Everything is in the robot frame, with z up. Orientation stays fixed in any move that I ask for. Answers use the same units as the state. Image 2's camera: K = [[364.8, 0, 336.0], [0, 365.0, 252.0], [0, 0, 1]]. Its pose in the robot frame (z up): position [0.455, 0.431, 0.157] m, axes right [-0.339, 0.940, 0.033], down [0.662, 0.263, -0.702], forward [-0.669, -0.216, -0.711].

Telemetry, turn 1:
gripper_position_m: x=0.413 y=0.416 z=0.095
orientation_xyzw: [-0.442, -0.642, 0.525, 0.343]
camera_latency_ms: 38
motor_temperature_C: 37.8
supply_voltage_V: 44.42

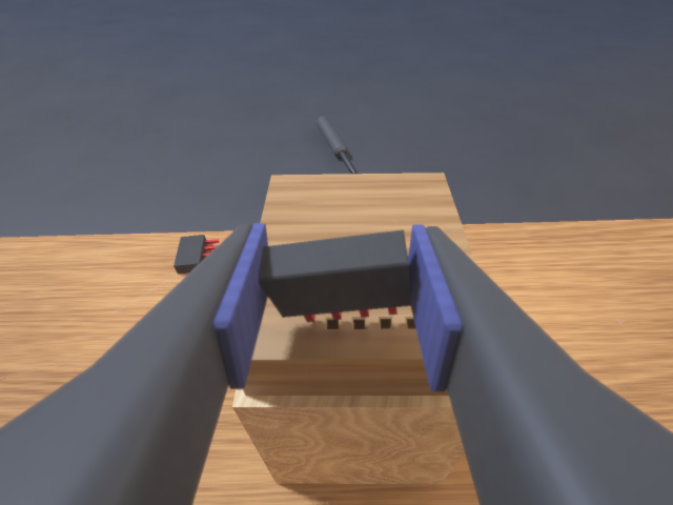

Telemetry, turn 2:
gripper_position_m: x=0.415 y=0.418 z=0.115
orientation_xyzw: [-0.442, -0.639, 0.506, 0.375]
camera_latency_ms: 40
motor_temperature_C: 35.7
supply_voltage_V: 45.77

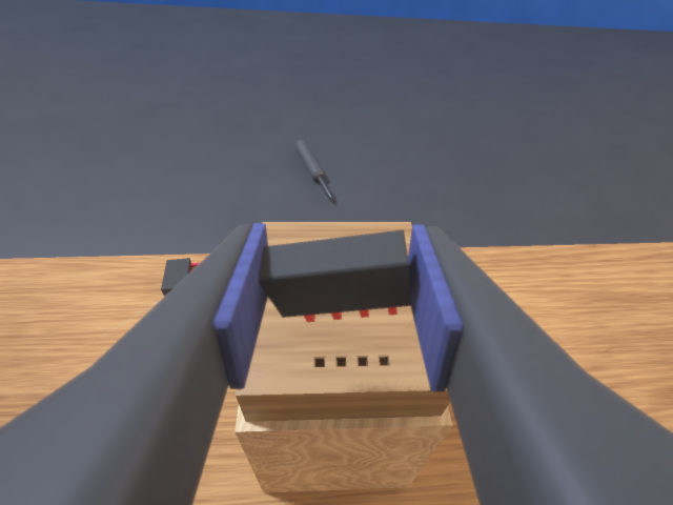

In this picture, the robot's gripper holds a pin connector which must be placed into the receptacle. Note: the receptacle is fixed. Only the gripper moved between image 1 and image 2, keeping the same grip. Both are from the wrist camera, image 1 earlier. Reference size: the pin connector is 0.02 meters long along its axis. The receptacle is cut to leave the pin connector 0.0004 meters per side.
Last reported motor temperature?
35.7 C

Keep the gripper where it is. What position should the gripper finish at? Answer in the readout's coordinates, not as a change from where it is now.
x=0.415 y=0.418 z=0.115

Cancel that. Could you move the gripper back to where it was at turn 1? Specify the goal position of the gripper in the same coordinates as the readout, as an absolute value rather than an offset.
x=0.413 y=0.416 z=0.095
